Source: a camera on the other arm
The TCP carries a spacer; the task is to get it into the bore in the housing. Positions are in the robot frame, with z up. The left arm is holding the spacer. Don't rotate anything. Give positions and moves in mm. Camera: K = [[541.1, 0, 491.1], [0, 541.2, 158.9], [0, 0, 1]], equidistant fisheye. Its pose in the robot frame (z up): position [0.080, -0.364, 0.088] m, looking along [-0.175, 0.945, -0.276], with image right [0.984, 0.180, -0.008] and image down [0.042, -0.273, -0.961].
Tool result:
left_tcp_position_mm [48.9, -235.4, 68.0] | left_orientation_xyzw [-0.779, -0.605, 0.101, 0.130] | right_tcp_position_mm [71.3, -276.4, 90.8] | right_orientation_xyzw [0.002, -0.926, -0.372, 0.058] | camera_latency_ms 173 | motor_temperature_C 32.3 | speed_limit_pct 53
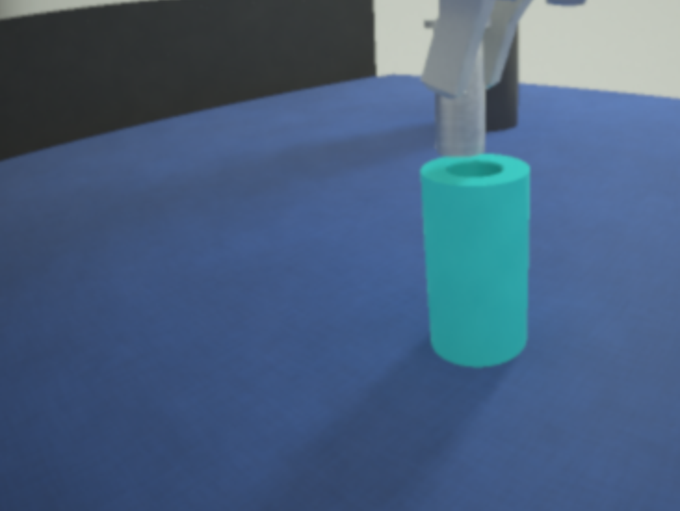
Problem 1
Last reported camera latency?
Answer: 173 ms
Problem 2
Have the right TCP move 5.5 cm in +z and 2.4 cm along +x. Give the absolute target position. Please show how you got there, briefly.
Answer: Now at [71.3, -276.4, 90.8]
Move by [24.0, 0.0, 55.0]
x: 71.3 + 24.0 = 95.3
y: -276.4 + 0.0 = -276.4
z: 90.8 + 55.0 = 145.8
=> [95.3, -276.4, 145.8]
